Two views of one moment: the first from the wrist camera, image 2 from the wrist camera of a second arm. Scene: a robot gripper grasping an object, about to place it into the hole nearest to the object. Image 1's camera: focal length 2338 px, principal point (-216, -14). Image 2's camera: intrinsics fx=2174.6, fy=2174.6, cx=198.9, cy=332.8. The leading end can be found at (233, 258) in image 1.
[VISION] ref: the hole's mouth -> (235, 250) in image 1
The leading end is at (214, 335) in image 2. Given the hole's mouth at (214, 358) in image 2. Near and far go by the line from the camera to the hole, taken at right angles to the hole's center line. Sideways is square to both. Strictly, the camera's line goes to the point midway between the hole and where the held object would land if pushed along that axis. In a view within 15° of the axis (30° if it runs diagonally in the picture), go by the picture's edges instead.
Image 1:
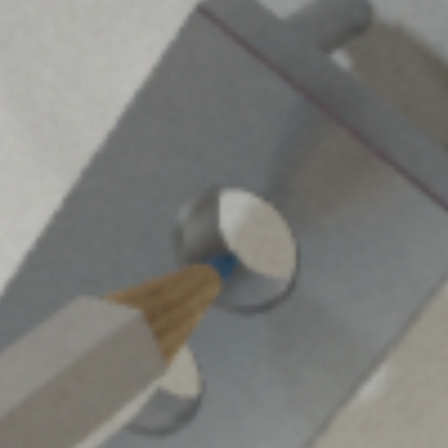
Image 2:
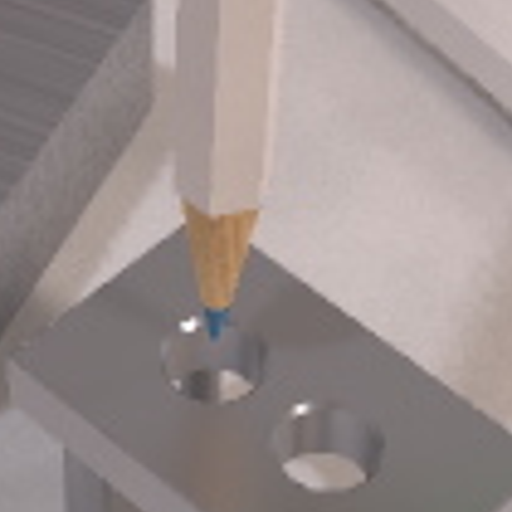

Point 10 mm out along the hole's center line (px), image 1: (184, 289)
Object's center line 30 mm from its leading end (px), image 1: (62, 390)
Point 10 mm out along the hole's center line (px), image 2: (218, 294)
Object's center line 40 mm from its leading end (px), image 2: (229, 41)
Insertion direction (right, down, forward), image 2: [-0.03, 0.63, 0.77]
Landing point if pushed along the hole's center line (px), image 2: (213, 351)
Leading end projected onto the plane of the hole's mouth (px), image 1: (246, 248)

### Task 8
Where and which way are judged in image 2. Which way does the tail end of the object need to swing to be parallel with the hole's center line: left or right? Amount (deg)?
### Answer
0 degrees

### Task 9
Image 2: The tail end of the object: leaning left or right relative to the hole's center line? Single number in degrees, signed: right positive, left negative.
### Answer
0

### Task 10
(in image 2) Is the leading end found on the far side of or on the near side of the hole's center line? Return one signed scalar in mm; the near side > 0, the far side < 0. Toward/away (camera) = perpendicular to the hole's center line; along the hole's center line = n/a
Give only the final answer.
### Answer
-1

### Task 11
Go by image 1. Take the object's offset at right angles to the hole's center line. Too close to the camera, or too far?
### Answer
Too close.

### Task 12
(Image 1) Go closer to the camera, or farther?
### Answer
Farther.
